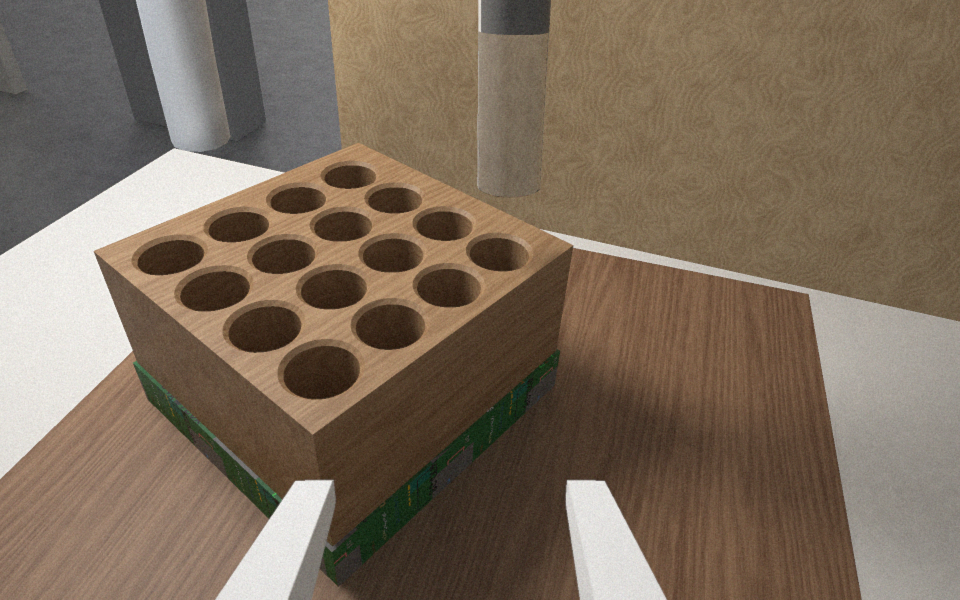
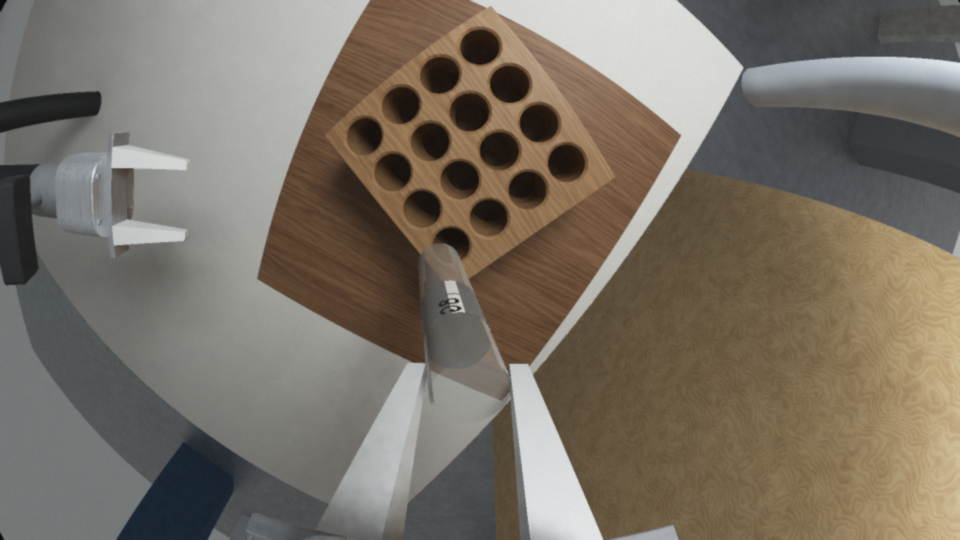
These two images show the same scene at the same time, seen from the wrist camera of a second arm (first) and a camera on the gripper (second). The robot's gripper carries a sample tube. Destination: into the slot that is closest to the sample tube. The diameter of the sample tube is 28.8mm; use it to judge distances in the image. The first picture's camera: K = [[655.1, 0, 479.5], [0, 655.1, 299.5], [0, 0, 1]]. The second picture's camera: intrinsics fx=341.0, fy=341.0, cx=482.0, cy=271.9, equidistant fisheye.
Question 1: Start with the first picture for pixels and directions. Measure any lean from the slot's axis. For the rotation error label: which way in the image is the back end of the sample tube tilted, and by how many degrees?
Left, 3°
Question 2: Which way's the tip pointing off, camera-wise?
Toward the camera.
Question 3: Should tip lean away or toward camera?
away
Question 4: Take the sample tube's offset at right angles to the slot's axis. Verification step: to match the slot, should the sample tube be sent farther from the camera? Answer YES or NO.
YES
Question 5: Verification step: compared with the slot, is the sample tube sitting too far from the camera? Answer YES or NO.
NO
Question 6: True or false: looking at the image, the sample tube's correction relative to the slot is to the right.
False
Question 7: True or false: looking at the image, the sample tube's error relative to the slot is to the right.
True
